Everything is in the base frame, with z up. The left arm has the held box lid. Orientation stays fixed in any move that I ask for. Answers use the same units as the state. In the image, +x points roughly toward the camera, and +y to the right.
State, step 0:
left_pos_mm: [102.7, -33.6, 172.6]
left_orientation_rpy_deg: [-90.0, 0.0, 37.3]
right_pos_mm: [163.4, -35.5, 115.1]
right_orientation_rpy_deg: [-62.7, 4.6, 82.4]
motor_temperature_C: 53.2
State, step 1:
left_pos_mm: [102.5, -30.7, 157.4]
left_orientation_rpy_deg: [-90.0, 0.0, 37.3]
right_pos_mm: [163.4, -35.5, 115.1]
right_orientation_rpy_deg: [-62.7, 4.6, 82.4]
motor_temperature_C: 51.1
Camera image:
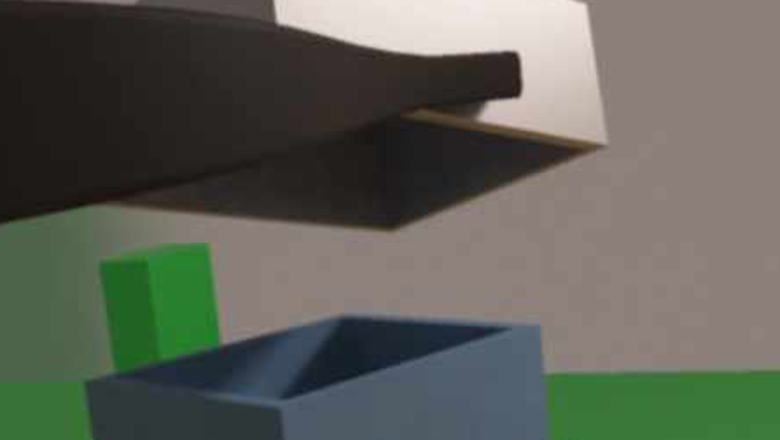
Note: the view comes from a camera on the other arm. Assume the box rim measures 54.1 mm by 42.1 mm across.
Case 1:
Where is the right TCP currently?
[163.4, -35.5, 115.1]
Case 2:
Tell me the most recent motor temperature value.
51.1 C
